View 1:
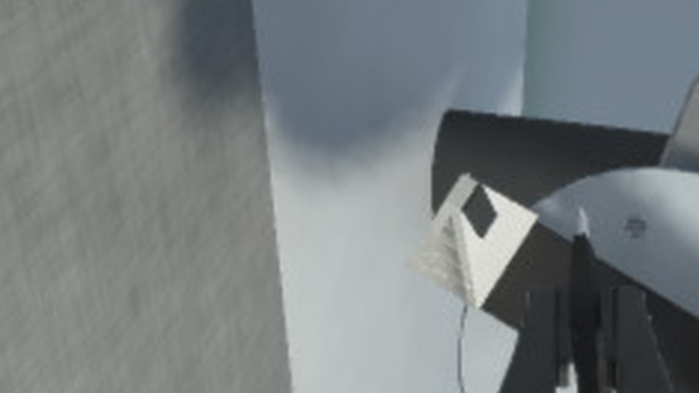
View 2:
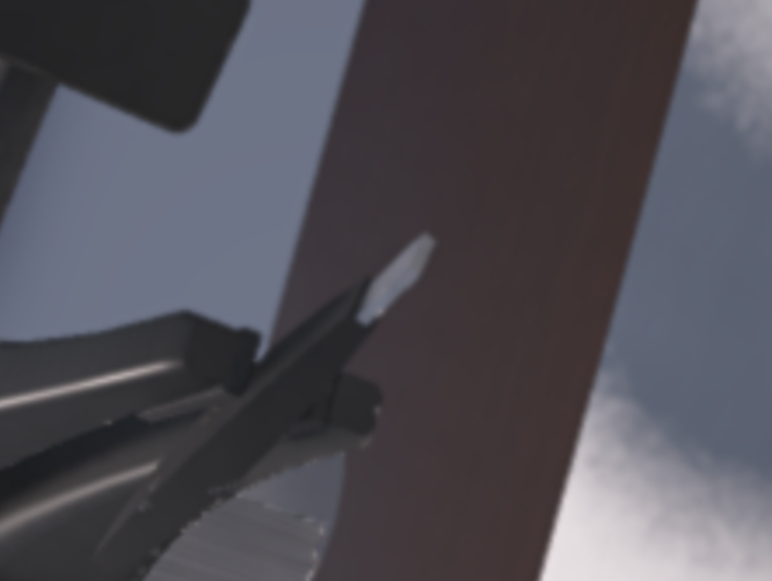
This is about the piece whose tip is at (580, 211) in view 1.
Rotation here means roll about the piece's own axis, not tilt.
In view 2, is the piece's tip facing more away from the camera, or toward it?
toward

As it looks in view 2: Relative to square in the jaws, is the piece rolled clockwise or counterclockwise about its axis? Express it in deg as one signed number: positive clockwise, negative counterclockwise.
18
